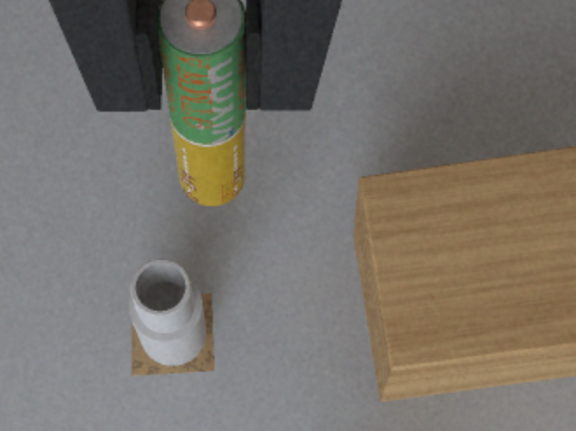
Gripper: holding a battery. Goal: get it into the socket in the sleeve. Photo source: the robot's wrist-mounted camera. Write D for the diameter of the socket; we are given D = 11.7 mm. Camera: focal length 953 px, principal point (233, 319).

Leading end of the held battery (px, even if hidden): (212, 176)
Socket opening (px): (160, 287)
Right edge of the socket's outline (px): (185, 282)
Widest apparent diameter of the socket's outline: 50 px
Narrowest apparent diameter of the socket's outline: 47 px
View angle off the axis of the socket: 18°
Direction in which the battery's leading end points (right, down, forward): [0.01, 0.28, 0.96]
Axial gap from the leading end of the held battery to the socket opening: 72.0 mm
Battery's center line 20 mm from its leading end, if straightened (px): (208, 118)
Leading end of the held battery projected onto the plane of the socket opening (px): (221, 303)
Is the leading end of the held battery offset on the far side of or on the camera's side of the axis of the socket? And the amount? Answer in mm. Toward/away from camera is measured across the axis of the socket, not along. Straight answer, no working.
6.5 mm to the camera's side
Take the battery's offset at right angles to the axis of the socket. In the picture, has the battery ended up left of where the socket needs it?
No
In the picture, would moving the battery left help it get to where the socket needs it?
Yes
